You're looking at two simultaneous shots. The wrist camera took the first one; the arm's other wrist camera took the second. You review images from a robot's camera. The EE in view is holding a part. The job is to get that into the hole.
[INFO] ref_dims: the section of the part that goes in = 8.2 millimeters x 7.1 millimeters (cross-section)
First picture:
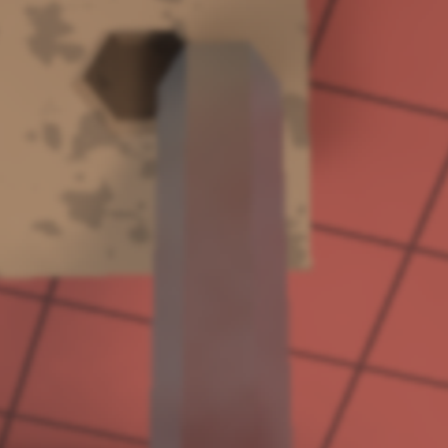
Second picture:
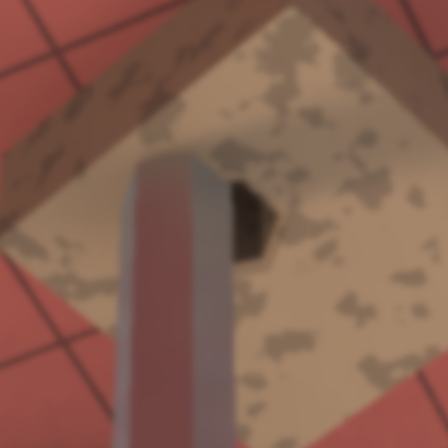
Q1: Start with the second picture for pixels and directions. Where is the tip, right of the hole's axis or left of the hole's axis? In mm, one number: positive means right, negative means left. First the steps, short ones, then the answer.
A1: Tip at [176, 192], hole at [223, 231]
Gap along the axis ≈ 0.2 mm
Pushed straight in, it lands at [176, 191]
Its miss has a component of 47.3 px left
Scale that way ≈ 13.77 px/mm
Offset = 47.3 / 13.77 = 3.4 mm
Answer: -3.4
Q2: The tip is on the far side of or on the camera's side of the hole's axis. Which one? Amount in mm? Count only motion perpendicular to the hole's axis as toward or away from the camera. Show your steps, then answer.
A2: The second picture: tip at [176, 192], hole at [223, 231]
The first picture: tip at [220, 81], hole at [145, 82]
Let g be the gap along the axis, d the offset away from the second picture's camera, and s the offset to the right in the second picture
s ≈ -3.4 mm
In the second picture it looks -2.8 mm out along the axis: 0.6 g + 0.8 d + 0.01 s = -2.8
In the first picture it looks -0.3 mm out along the axis: 0.59 g - 0.51 d + 0.63 s = -0.3
Solving: g = 0.1 mm, d = -3.5 mm
Answer: Camera's side, 3.5 mm
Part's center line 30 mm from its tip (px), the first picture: [220, 387]
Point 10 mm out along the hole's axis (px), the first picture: [142, 175]
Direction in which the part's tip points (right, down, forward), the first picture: [-0.02, -0.66, 0.75]
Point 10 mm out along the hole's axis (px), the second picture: [224, 317]
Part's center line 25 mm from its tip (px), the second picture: [174, 420]
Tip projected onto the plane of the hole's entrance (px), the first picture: [220, 80]
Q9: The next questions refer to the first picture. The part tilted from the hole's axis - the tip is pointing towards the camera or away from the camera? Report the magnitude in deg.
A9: 0°
